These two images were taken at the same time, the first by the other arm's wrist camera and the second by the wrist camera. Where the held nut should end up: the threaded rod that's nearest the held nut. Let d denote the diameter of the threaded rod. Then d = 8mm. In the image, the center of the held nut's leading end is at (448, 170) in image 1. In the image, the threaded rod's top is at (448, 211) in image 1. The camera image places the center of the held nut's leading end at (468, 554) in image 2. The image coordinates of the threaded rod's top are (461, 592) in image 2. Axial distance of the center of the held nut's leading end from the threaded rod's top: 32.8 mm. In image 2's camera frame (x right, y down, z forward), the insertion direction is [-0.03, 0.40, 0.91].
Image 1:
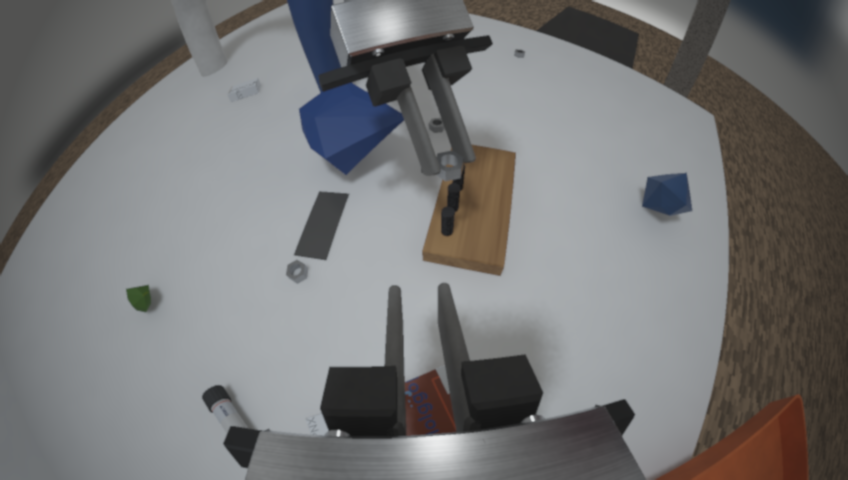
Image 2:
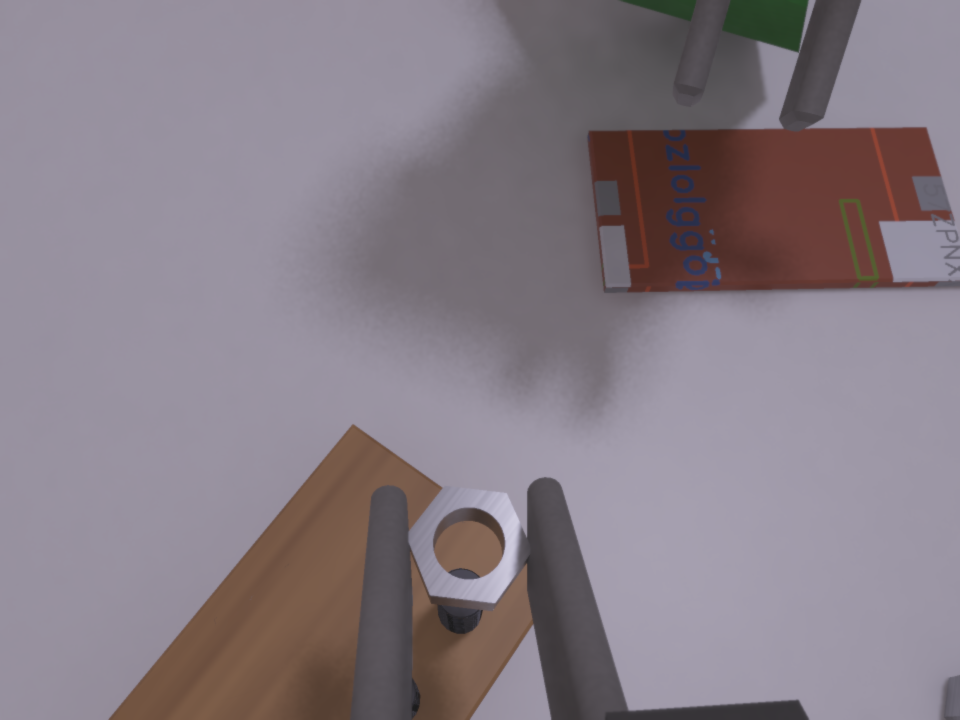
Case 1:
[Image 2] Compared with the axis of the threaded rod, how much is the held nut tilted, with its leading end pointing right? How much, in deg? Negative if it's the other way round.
0

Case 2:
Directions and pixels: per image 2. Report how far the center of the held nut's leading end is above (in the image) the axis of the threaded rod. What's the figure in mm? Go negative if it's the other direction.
-1
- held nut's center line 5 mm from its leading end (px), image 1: (449, 163)
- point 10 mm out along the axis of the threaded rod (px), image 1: (448, 200)
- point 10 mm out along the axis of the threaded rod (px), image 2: (462, 581)
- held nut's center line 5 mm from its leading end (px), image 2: (468, 546)
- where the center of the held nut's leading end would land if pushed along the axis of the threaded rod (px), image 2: (463, 596)
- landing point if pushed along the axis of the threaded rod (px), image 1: (447, 210)
